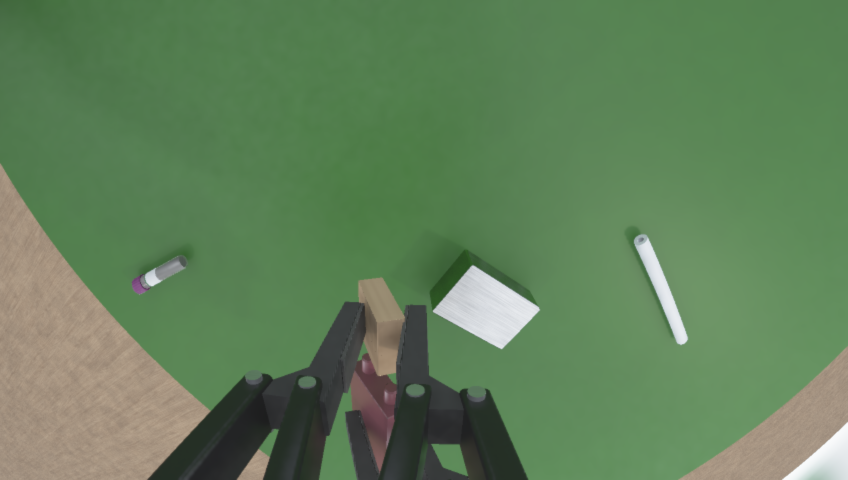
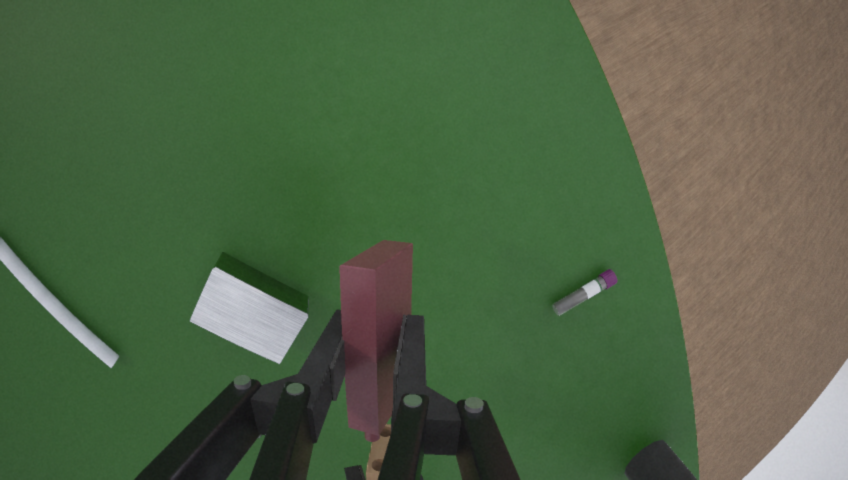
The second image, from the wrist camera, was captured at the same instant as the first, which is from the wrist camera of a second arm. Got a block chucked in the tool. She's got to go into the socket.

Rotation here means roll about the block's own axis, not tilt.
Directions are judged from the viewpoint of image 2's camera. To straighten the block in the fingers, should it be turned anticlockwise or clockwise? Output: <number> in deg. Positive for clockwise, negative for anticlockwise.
-15
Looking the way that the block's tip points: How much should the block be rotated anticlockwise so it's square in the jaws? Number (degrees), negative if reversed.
15
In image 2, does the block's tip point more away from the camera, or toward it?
Away
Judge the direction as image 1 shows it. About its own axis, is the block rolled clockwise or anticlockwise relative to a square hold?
Anticlockwise
